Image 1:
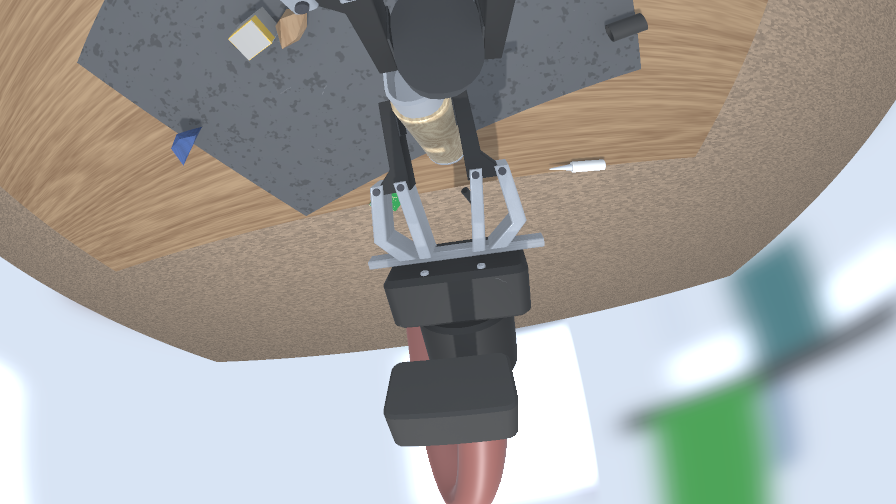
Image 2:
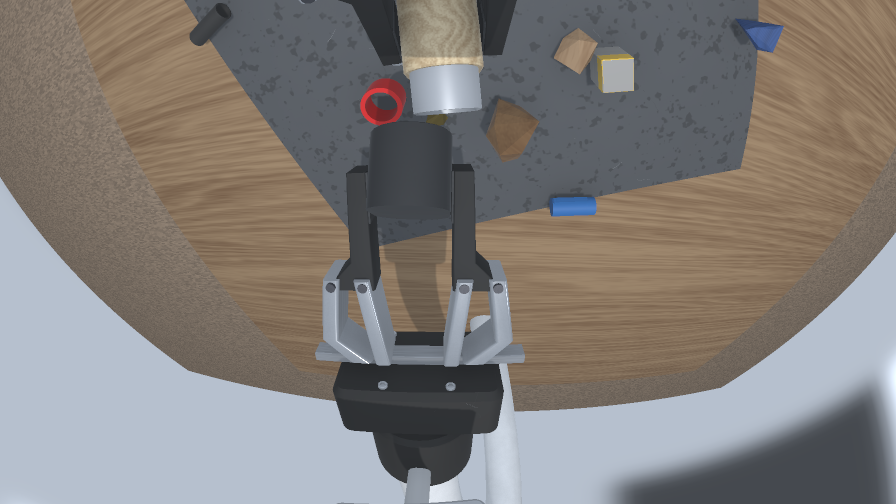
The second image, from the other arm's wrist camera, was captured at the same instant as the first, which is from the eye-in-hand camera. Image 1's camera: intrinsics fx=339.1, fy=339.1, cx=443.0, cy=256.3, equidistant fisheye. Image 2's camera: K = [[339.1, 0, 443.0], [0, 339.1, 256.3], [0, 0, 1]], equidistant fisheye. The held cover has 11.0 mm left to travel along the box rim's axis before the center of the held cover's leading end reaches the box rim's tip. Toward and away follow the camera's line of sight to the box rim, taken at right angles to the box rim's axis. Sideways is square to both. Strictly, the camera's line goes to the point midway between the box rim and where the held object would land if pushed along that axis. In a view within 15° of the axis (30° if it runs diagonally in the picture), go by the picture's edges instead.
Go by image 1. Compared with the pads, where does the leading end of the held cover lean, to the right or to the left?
left
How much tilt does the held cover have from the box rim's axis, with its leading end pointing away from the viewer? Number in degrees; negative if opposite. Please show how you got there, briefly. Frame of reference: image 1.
If it were straight, the held cover would be seen about 34° from end-on
It's seen about 12° from end-on
Its back end leans 34 - 12 = 22° toward the viewer, so its leading end points away from the viewer
Answer: 22
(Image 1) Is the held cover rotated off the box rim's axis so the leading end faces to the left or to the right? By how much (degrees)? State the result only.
left, 2 degrees
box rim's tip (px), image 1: [409, 71]
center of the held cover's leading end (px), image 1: [437, 52]
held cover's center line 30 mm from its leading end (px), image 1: [437, 37]
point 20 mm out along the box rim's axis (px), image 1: [398, 50]
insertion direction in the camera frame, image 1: [0.16, -0.03, 0.99]
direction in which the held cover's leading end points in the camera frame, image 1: [-0.01, -0.38, 0.92]
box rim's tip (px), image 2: [447, 111]
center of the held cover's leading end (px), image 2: [412, 141]
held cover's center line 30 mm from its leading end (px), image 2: [409, 211]
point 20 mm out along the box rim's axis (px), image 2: [452, 158]
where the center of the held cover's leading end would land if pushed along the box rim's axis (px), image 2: [410, 115]
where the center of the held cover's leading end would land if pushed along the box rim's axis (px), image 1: [441, 64]
